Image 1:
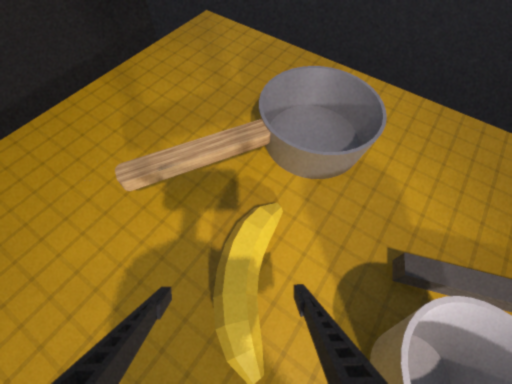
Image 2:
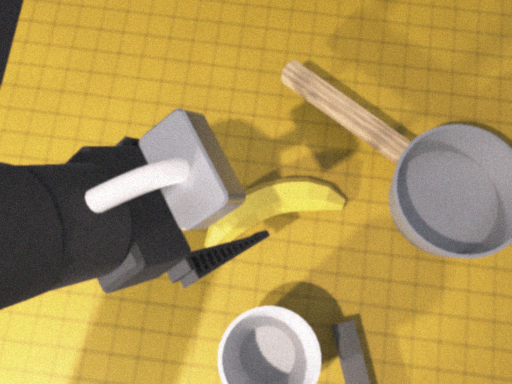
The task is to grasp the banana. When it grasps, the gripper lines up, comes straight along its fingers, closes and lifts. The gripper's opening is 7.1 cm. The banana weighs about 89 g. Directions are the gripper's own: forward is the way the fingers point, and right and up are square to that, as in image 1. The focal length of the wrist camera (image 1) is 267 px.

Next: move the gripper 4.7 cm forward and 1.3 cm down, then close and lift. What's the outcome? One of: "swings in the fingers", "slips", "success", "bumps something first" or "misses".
slips
